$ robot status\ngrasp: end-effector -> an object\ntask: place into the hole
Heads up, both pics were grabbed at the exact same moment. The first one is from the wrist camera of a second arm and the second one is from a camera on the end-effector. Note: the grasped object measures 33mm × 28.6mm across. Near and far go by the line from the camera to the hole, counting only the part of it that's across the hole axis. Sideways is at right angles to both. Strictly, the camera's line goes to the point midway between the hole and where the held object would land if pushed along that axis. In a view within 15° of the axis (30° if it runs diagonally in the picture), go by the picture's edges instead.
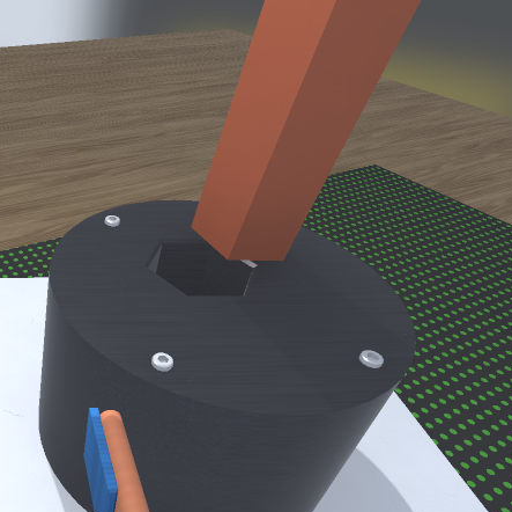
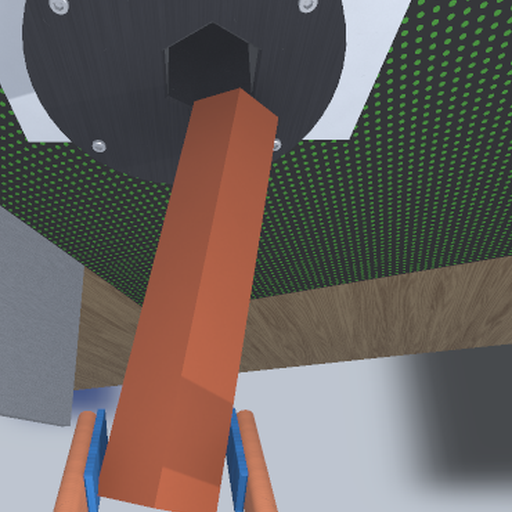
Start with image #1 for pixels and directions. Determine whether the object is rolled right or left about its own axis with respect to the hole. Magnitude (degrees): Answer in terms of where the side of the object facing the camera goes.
Left, 3°

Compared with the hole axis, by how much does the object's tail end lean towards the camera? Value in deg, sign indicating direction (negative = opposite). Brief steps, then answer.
If it were straight, the object would be seen about 63° from end-on
It's seen about 53° from end-on
Its tail end leans 63 - 53 = 10° closer to the camera, so its tip points farther from the camera
Answer: +10

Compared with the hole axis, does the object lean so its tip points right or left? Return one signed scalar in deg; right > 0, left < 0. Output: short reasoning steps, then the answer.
Tip at (243,228)
50 mm back along its center line: (310,71)
If it were straight, that would be at (299,56)
The difference has a component of 13.2 px right
At about 4.31 px/mm, that's 13.2 / 4.31 = 3.1 mm
Its tail end leans asin(3.1 / 50) = 4° that way, so its tip points left
Answer: -4

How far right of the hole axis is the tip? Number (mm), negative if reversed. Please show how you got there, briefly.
Tip at (243,228), hole at (201,265)
Gap along the axis ≈ 8.5 mm
Pushed straight in, it lands at (235,251)
Its miss has a component of 28.8 px right
Scale that way ≈ 3.31 px/mm
Offset = 28.8 / 3.31 = 8.7 mm
Answer: +8.7

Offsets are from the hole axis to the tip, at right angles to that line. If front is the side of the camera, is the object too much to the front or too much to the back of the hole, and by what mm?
Too much to the back, 13.6 mm.

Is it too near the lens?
No
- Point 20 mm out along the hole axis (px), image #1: (218,207)
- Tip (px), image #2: (232,128)
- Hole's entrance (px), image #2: (210,75)
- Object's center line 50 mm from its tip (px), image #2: (208,249)
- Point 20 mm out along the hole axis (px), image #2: (211,123)
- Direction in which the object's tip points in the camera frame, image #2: [0.18, -0.92, 0.35]
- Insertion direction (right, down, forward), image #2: [-0.01, -0.94, 0.33]
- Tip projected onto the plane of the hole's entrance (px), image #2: (231,110)

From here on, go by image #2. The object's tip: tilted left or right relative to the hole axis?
Right
